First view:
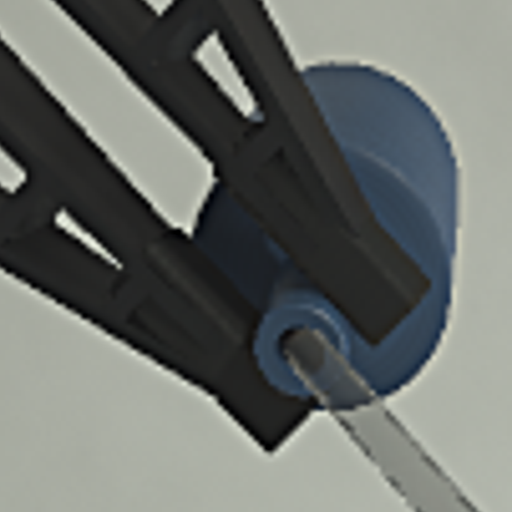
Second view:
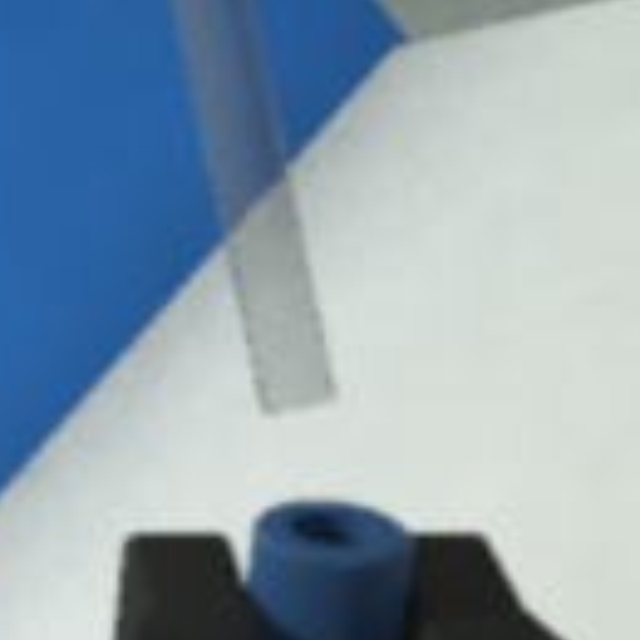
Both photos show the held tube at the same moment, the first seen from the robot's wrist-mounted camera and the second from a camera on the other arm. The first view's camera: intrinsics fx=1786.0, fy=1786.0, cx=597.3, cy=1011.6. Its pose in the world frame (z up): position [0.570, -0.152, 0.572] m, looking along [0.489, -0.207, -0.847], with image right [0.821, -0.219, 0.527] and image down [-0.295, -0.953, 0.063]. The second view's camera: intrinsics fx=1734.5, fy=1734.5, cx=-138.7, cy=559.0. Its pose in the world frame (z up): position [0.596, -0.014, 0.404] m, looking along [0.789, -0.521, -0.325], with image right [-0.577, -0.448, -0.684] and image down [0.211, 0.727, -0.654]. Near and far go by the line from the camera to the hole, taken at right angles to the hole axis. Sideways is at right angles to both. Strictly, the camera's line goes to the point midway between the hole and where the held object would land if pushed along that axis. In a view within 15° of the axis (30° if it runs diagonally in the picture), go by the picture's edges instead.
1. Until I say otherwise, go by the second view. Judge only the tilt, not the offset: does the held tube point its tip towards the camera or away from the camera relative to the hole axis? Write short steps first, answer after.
If it were straight, the held tube would be seen about 70° from end-on
It's seen about 92° from end-on
Its rear end leans 92 - 70 = 22° away from the camera, so its tip points towards the camera
Final answer: Towards

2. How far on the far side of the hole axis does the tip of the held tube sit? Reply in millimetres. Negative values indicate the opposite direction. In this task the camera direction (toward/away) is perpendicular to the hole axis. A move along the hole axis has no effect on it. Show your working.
The second view: tip at (300, 408), hole at (332, 528)
The first view: tip at (305, 349), hole at (300, 352)
Let g be the gap along the axis, d the offset away from the second view's camera, and s the offset to the right in the second view
s ≈ -3.6 mm
In the second view it looks 9.0 mm out along the axis: 0.91 g + 0.41 d + 0.01 s = 9.0
In the first view it looks 0.6 mm across the axis (right is positive): 0.75 d - 0.67 s = 0.6
Solving: g = 11.0 mm, d = -2.4 mm
Final answer: -2.4
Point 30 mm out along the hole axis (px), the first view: (278, 428)
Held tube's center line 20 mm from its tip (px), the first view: (367, 421)
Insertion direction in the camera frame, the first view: [-0.04, -0.61, 0.79]
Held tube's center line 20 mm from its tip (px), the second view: (245, 157)
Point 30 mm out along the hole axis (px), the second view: (380, 159)
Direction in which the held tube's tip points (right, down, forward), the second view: [0.21, 0.98, -0.01]
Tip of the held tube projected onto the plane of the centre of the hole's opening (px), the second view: (285, 535)
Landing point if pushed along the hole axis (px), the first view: (313, 324)

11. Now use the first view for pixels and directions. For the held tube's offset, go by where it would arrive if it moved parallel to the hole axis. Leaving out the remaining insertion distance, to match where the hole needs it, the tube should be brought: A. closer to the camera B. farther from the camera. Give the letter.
B

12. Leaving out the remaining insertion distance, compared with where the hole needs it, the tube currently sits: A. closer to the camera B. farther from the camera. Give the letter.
A

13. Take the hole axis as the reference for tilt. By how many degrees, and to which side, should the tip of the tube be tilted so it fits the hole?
29° to the right

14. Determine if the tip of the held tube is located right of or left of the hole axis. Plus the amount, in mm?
Right, 0.6 mm
